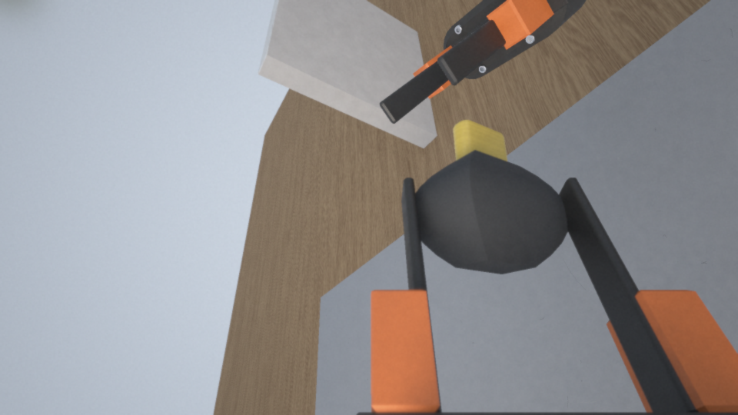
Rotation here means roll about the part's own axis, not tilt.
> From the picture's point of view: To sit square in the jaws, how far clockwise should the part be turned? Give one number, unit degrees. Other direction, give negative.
-31
